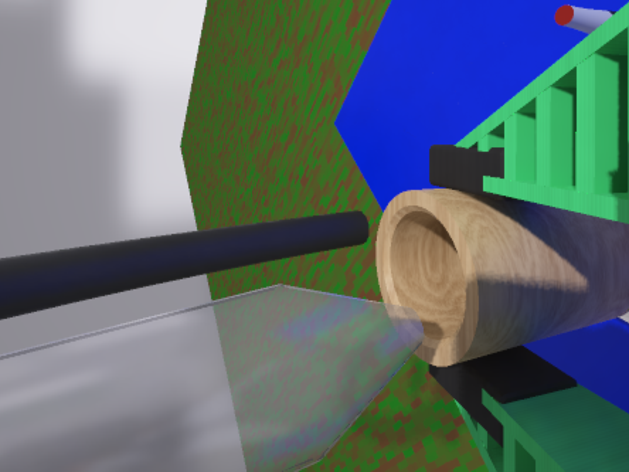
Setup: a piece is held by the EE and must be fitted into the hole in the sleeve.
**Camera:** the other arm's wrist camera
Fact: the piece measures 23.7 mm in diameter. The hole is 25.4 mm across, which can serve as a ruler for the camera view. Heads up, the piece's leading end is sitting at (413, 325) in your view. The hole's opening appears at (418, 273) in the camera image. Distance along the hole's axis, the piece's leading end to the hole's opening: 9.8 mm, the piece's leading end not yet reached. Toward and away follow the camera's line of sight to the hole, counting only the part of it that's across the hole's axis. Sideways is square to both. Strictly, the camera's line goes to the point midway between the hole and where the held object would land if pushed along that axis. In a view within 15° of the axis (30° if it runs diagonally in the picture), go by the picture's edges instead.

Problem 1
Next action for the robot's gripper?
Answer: Tilt the piece's tail end 5° up in the image and 3° towards the camera, pivoting on its leading end. Shift the piece 9 mm up in the image and 9 mm away from the camera. Then slide it straight in.
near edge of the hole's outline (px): (456, 263)
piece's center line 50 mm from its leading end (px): (71, 442)
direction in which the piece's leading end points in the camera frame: [0.91, -0.09, 0.41]
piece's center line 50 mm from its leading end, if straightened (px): (68, 403)
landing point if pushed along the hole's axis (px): (458, 315)
